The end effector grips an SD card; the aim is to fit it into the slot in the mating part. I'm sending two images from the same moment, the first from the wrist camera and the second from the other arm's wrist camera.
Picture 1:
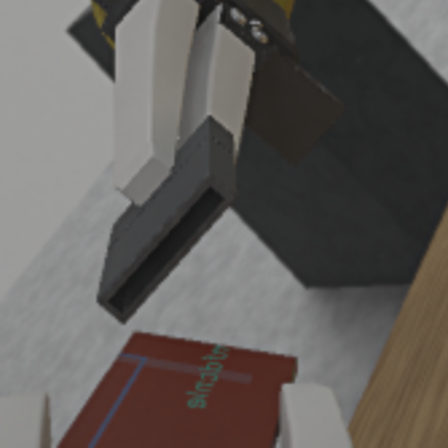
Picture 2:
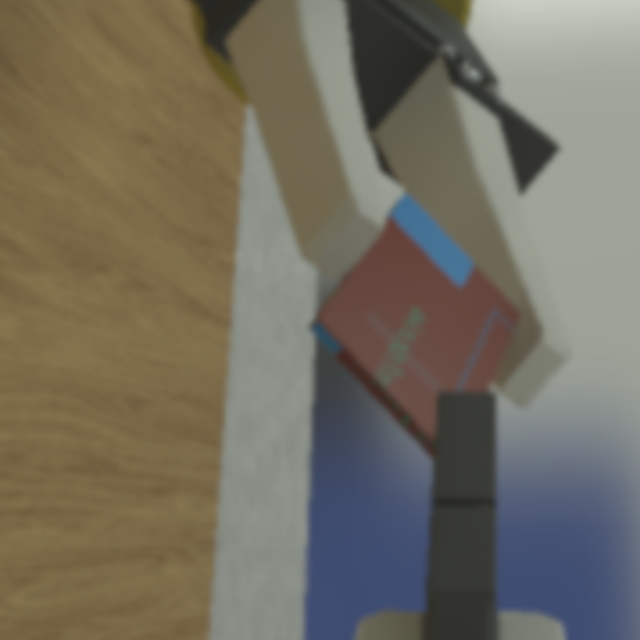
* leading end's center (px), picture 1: (213, 350)
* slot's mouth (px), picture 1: (166, 250)
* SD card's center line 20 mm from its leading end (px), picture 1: (171, 439)
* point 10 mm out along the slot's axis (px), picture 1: (162, 288)
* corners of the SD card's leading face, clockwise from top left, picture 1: (134, 329), (297, 355), (297, 371), (134, 344)
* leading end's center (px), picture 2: (382, 397)
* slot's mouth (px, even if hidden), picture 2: (464, 493)
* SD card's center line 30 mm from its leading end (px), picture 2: (455, 263)
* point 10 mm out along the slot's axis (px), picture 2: (466, 421)
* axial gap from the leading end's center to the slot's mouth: 14 mm
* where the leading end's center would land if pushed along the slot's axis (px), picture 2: (370, 492)
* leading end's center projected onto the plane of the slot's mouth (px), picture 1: (213, 292)
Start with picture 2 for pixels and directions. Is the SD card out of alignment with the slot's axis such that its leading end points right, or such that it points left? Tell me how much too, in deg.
left, 16 deg
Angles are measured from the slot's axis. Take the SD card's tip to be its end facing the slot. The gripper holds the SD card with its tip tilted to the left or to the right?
The tip is tilted to the left.
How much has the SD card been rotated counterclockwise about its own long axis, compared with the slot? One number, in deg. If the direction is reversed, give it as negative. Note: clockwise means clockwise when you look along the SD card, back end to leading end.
-48
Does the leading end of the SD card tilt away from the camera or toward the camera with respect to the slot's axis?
toward
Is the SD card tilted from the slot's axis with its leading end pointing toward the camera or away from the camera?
toward
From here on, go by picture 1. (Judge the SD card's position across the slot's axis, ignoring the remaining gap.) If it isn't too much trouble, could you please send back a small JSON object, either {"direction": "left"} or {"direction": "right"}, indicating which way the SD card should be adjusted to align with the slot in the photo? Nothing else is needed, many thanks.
{"direction": "left"}
